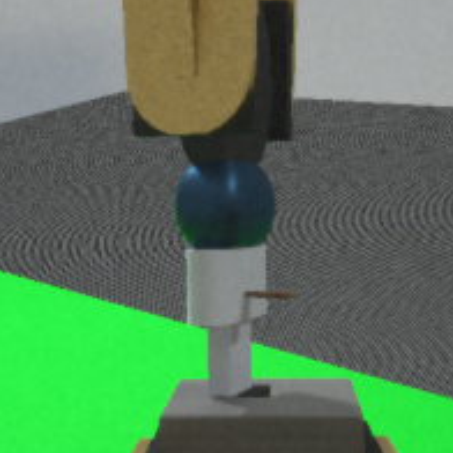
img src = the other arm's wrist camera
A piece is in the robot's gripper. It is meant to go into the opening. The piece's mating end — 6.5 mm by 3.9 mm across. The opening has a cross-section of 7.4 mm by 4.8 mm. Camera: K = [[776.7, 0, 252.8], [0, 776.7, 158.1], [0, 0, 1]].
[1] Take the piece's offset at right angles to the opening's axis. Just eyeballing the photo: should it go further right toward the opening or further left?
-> It should go further right.
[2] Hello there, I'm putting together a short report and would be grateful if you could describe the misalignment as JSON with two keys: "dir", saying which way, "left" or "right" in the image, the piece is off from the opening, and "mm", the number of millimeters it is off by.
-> {"dir": "left", "mm": 4}
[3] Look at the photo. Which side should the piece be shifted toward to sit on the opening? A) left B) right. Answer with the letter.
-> B
